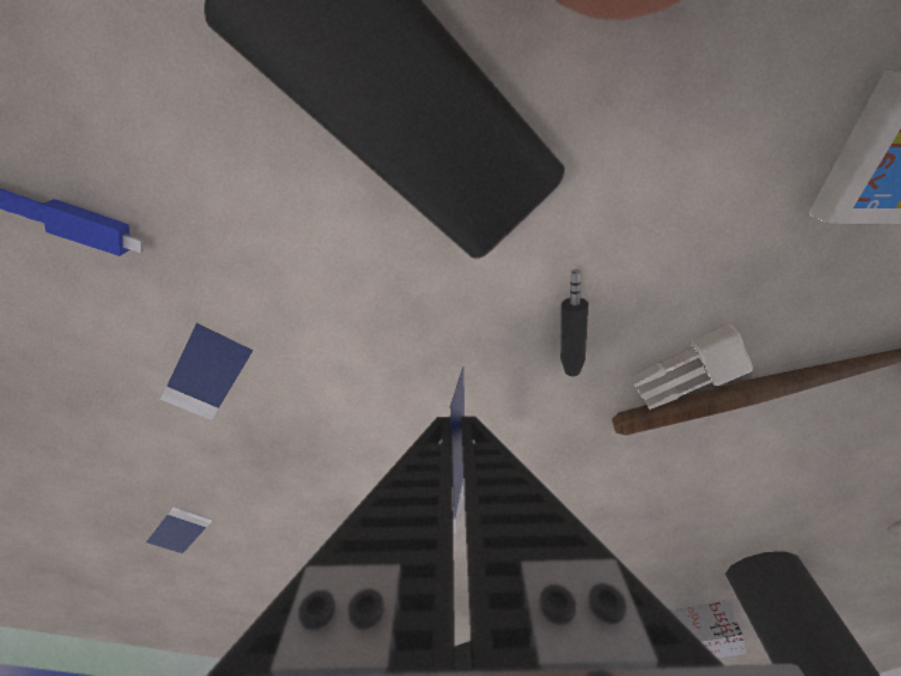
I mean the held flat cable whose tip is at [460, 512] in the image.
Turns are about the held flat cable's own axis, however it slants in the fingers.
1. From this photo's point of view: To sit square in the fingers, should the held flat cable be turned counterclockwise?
Yes
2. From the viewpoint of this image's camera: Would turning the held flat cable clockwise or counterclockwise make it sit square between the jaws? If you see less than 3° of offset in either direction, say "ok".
Counterclockwise
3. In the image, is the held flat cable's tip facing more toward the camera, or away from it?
Away
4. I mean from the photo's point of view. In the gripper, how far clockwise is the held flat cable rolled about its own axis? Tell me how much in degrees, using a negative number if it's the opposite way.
11
